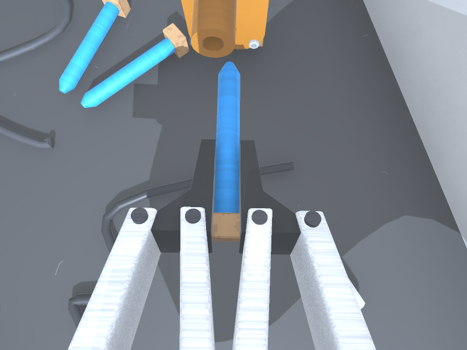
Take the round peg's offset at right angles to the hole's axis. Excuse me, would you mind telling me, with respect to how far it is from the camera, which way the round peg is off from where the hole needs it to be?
Too far from the camera
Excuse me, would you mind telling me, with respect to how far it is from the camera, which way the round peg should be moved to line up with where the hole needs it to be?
Nearer the camera
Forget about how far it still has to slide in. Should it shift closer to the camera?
Yes
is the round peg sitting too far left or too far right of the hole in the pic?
too far right
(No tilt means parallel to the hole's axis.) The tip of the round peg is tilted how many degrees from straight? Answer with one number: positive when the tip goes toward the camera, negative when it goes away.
-3.4°
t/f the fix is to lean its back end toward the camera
false
